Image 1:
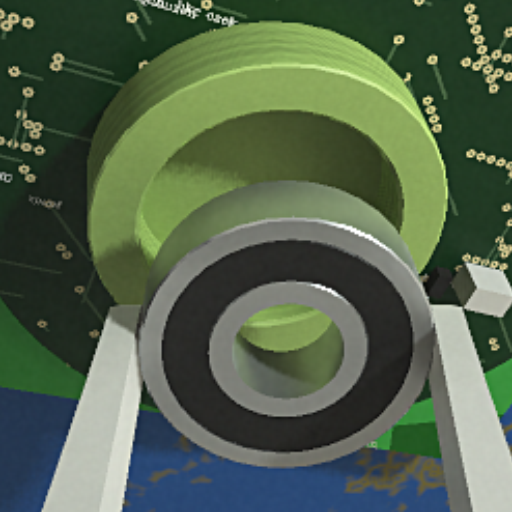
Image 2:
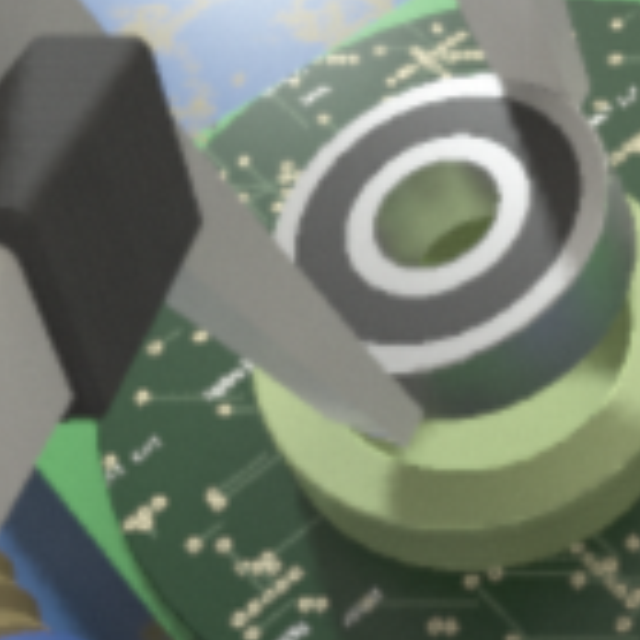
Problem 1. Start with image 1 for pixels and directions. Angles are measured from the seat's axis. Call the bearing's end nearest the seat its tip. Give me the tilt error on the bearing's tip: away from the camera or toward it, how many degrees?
Away from the camera, 12°

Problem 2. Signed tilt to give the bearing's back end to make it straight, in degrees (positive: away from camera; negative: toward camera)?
+12°

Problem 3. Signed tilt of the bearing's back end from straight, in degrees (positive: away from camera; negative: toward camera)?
-12°

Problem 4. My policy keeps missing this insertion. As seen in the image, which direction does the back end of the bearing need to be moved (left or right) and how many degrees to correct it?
Right, 3 degrees

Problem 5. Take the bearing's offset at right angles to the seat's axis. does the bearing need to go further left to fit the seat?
no

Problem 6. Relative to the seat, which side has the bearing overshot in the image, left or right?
Left

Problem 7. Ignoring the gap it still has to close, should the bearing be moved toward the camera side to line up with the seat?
Yes
